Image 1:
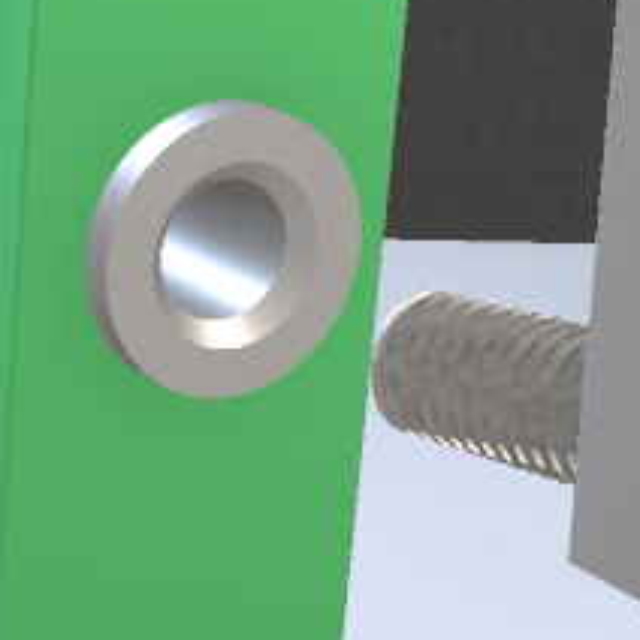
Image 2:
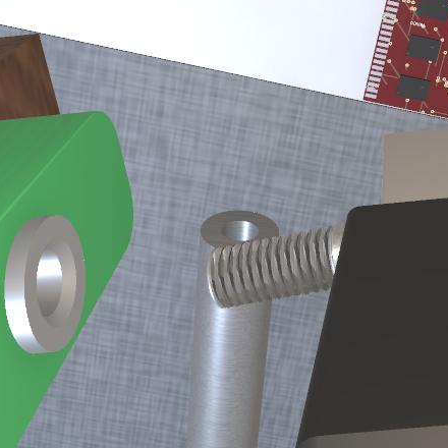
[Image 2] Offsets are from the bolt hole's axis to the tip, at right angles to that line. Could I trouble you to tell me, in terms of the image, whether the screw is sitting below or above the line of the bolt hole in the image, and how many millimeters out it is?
Below, 2.1 mm
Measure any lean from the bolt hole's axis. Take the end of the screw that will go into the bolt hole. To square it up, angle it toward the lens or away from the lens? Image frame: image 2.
Toward the lens
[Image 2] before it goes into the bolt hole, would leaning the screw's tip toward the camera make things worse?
no
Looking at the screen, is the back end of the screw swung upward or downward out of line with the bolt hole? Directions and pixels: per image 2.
upward
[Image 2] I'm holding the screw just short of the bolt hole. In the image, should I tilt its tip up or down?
Up
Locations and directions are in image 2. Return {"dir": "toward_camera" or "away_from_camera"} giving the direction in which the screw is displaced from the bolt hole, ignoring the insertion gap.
{"dir": "away_from_camera"}
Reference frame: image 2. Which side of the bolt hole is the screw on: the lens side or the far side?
the far side
